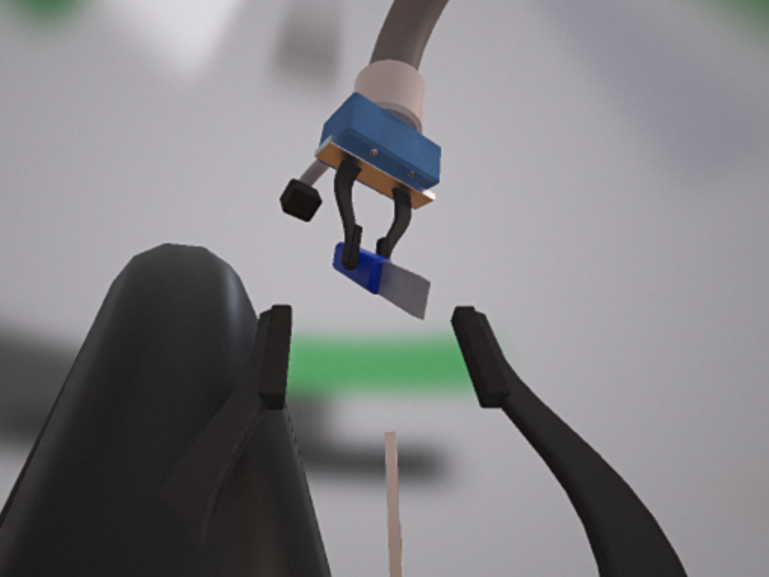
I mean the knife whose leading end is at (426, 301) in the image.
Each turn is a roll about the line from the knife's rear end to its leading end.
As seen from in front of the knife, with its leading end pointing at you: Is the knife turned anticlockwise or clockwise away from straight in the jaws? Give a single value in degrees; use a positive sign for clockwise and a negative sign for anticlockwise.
-16
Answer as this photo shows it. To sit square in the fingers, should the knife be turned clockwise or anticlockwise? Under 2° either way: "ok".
clockwise
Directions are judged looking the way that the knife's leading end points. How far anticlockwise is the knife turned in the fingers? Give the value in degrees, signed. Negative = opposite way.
-16
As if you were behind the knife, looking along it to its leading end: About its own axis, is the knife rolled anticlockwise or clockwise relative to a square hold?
clockwise
